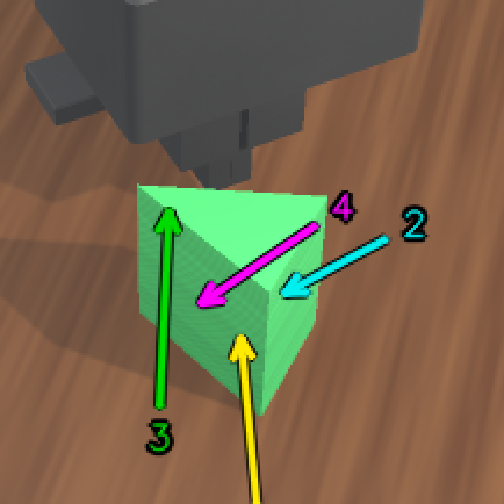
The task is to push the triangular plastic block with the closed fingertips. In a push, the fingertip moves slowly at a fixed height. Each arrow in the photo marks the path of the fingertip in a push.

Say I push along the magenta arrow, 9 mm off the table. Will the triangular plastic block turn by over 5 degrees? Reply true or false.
true
